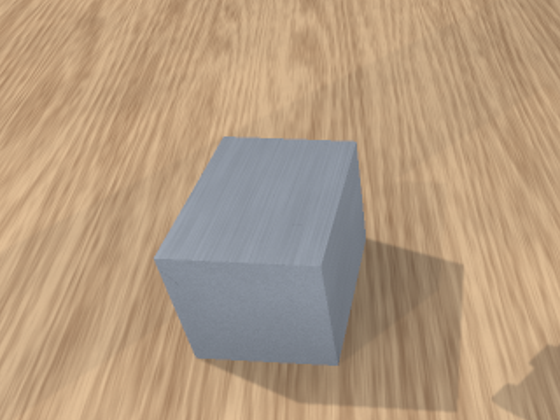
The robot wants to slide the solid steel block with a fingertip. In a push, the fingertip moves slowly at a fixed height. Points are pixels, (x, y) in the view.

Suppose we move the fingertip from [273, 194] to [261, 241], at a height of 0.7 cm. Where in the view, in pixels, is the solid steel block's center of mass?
[278, 246]

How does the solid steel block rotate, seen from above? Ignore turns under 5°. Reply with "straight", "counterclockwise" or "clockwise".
counterclockwise
